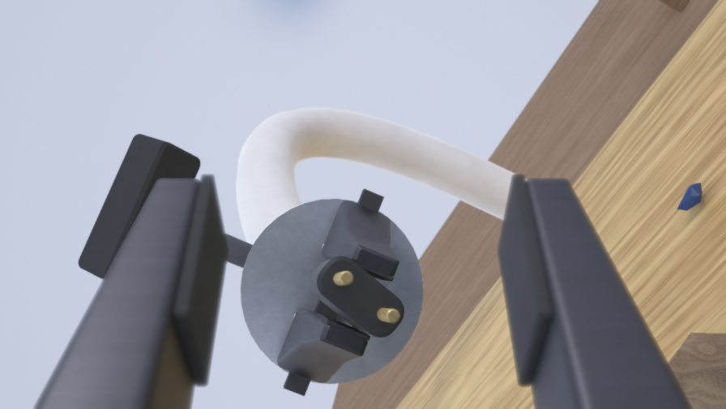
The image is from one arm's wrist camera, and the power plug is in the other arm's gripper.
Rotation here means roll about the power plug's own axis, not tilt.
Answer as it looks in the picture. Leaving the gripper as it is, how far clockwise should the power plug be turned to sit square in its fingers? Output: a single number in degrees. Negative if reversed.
-17

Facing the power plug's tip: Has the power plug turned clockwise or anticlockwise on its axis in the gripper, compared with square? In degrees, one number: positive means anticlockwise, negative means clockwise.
-17

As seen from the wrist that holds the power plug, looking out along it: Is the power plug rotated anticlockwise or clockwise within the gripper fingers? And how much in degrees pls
17° anticlockwise

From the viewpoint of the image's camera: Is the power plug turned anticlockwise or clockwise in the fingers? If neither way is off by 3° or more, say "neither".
clockwise

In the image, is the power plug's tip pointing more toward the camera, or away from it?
toward
